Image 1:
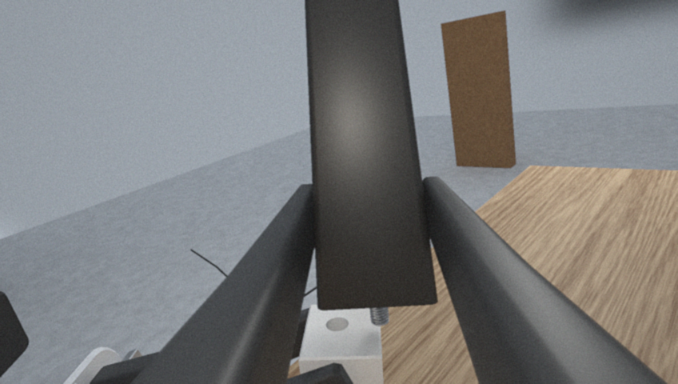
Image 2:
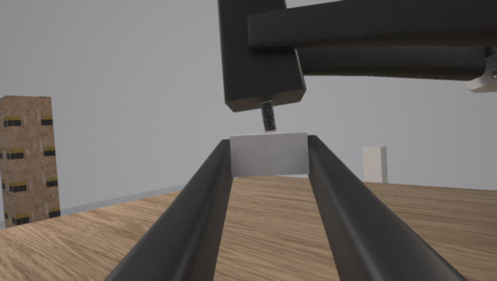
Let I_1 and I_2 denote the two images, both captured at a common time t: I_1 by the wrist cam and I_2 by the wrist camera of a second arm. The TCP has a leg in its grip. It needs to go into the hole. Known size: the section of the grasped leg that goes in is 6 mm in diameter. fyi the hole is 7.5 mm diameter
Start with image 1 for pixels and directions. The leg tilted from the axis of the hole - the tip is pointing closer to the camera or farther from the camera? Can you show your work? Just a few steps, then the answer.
If it were straight, the leg would be seen about 55° from end-on
It's seen about 61° from end-on
Its rear end leans 61 - 55 = 6° farther from the camera, so its tip points closer to the camera
Answer: Closer
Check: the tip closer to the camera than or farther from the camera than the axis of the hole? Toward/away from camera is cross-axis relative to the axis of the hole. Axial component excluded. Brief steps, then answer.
Image 1: tip at (380, 321), hole at (337, 324)
Image 2: tip at (270, 131), hole at (263, 135)
Let g be the gap along the axis, d the offset away from image 1's camera, and s the offset to the right in image 1
s ≈ 13.8 mm
In image 1 it looks -0.6 mm out along the axis: 0.82 g + 0.58 d - 0.03 s = -0.6
In image 2 it looks 3.3 mm across the axis (right is positive): -1.0 d - 0.05 s = 3.3
Solving: g = 2.6 mm, d = -4.0 mm
Answer: Closer
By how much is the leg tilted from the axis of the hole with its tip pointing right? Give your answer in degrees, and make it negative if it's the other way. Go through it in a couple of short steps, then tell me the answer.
Tip at (380, 321)
50 mm back along its center line: (366, 166)
If it were straight, that would be at (371, 170)
The difference has a component of 3.9 px left
At about 3.5 px/mm, that's 3.9 / 3.5 = 1.1 mm
Its rear end leans asin(1.1 / 50) = 1° that way, so its tip points right
Answer: +1
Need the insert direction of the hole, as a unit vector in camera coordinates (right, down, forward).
[0.08, 0.94, 0.32]
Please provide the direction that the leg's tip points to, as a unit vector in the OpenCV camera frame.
[0.10, 0.97, 0.22]
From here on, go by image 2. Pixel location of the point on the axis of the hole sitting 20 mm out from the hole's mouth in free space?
(261, 86)
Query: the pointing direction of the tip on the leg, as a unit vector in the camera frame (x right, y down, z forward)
[0.15, 0.99, -0.05]
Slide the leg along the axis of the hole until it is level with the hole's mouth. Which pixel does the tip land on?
(271, 137)
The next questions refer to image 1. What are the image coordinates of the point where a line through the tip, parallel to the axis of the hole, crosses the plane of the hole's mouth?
(380, 328)
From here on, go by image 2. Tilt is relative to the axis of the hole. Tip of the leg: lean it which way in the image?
Left
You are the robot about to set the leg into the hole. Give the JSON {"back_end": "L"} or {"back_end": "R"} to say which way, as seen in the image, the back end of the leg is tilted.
{"back_end": "L"}
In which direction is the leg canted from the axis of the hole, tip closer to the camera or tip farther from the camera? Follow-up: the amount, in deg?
Farther, 2°
